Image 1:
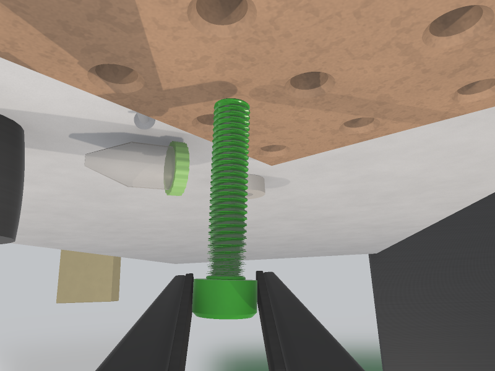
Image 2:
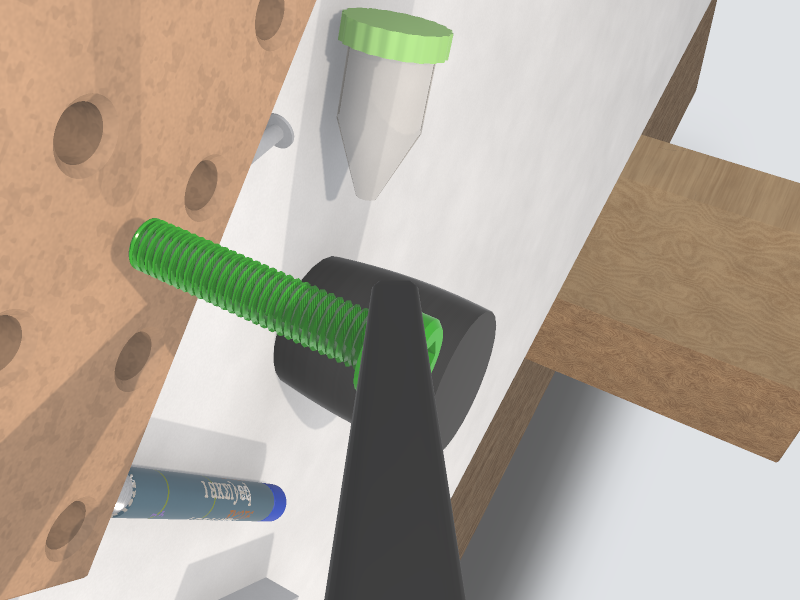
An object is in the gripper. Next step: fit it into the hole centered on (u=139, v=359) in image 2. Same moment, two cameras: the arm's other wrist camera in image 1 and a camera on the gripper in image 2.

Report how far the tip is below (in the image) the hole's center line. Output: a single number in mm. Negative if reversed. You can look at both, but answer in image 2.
-19.7
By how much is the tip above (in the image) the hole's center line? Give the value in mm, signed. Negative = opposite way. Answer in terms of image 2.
19.7
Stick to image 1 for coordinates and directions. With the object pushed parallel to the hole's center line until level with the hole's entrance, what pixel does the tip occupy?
[231, 88]
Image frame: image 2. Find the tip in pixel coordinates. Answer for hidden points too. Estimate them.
[146, 243]
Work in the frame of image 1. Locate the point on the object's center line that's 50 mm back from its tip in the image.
[225, 298]
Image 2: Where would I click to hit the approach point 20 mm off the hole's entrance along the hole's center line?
[221, 399]
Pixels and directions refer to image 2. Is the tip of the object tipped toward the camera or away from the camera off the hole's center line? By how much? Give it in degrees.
toward, 4°
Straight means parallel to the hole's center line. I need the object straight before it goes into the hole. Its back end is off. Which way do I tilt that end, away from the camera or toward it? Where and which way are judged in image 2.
Toward the camera.
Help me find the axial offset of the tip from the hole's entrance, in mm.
5.2 mm
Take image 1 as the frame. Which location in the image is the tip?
[232, 105]
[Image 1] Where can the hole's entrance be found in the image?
[116, 79]
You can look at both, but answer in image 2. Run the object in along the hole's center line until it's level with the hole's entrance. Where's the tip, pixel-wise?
[122, 233]
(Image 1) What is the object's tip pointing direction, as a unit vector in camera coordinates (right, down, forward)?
[0.02, -0.97, 0.23]
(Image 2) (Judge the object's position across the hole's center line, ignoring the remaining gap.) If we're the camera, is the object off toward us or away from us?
toward us
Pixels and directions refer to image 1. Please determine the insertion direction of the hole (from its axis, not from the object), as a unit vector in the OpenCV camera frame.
[-0.04, -0.96, 0.26]
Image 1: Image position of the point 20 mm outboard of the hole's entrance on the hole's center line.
[112, 152]
